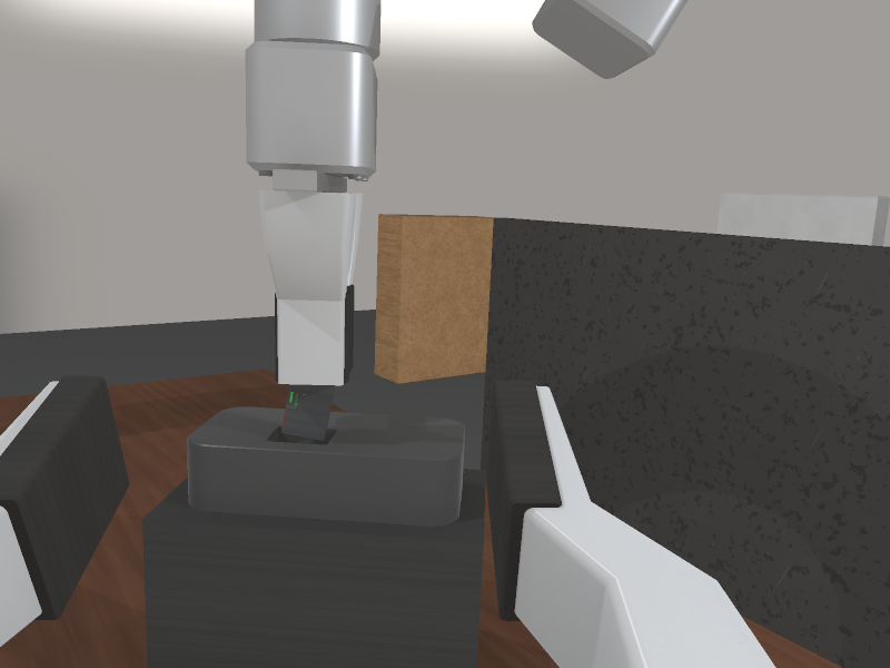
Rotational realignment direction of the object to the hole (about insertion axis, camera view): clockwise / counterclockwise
clockwise
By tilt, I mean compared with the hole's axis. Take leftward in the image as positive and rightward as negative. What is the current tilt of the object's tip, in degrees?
9°
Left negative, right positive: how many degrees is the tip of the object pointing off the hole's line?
-9°
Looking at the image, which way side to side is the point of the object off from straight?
Left
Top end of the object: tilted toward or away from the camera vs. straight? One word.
toward
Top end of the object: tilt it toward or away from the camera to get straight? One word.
away
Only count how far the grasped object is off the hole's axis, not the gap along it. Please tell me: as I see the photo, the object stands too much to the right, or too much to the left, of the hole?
Too much to the right
